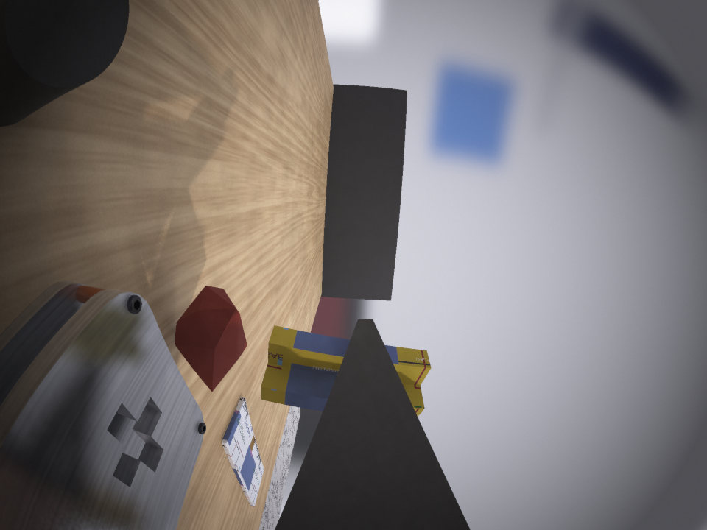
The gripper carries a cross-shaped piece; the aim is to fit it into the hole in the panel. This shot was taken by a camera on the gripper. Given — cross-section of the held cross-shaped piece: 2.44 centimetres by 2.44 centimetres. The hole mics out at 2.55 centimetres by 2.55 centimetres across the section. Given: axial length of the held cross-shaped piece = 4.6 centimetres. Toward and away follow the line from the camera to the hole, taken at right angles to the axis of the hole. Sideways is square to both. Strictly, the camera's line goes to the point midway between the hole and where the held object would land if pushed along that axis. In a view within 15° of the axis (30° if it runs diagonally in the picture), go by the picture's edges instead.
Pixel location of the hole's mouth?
(138, 441)
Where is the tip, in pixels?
(270, 361)
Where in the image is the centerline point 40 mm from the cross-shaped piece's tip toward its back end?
(396, 381)
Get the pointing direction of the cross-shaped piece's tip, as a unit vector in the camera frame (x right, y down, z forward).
[-0.98, -0.19, -0.10]
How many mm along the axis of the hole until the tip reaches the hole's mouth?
29.2 mm
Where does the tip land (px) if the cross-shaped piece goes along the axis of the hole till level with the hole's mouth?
(188, 348)
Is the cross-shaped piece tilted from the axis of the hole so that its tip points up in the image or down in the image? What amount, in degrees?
Up, 4°
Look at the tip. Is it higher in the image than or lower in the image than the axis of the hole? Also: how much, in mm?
Higher, 31.9 mm
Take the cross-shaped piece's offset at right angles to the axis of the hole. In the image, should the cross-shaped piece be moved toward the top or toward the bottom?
Bottom
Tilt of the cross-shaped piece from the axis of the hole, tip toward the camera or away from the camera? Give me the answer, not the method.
Toward
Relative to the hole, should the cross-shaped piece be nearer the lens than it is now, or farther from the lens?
Nearer
